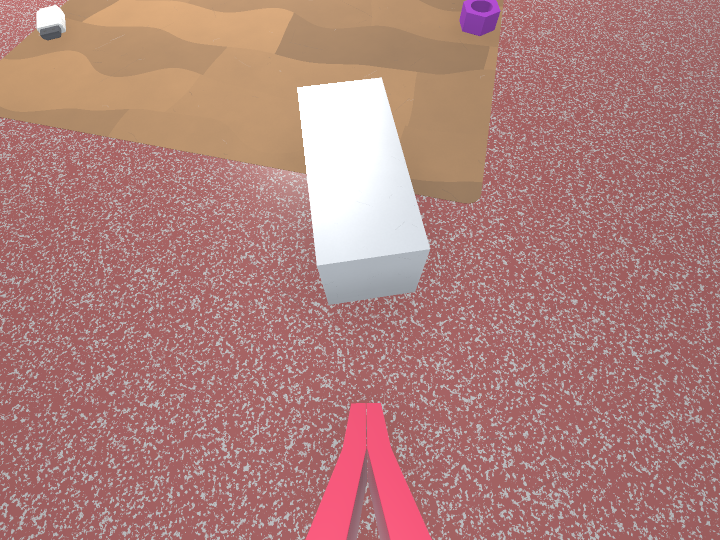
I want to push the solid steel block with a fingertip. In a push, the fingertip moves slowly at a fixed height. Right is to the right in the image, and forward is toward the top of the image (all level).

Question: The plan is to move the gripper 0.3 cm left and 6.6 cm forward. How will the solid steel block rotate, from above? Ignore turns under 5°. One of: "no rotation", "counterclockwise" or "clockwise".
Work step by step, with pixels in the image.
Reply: The push goes from [366, 416] to [359, 272].
In the image, it goes mostly up.
The center of mass is at [355, 188]. Projected to the push's height, it's at [356, 206].
The push's line passes through the center of mass.
Pushing up, through the center of mass, slides it with almost no turn.
Answer: no rotation

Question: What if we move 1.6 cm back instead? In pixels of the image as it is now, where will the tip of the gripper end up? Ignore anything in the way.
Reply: [366, 461]

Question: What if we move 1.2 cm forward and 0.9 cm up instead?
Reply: [366, 384]

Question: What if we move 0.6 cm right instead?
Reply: [380, 416]
